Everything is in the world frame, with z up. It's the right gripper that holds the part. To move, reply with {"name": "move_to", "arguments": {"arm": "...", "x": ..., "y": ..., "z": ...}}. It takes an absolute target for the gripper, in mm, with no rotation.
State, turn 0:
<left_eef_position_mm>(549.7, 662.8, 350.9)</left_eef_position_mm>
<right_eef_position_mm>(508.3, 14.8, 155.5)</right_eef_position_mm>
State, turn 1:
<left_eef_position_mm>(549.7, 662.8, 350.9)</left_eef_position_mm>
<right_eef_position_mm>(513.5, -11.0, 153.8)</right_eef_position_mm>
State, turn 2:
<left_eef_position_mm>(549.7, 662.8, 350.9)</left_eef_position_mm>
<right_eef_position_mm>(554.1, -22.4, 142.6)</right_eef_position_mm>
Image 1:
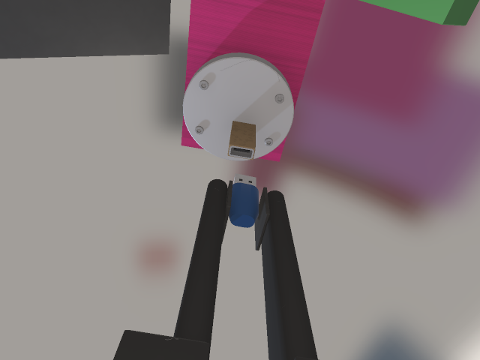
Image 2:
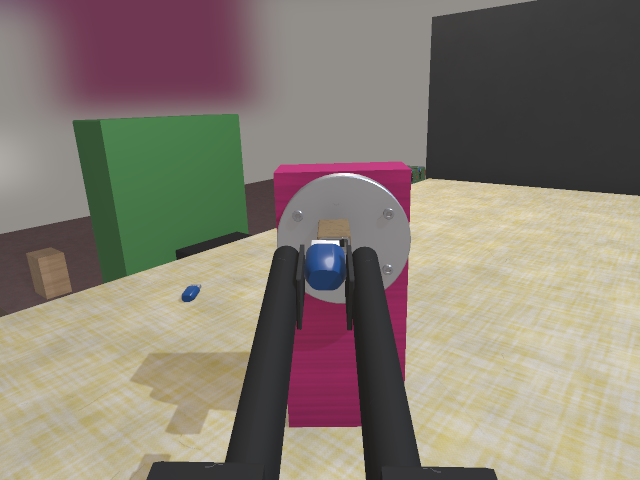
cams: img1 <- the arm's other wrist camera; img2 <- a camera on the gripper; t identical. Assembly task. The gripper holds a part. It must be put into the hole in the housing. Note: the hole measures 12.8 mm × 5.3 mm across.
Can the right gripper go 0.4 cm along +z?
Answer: {"name": "move_to", "arguments": {"arm": "right", "x": 554.1, "y": -22.4, "z": 146.6}}
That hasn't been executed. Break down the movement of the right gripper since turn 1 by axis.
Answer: (40.6, -11.4, -11.2)
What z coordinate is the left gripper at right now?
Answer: 350.9
